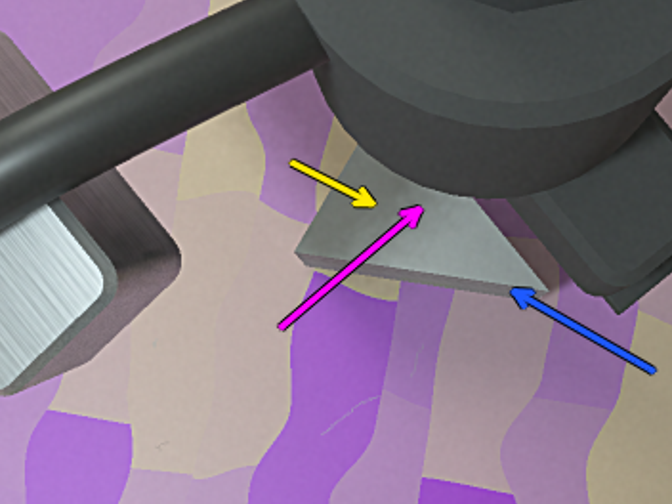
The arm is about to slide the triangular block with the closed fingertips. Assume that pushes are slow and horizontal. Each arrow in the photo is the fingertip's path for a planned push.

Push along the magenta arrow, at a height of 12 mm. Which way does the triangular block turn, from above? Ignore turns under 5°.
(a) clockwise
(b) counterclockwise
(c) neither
a
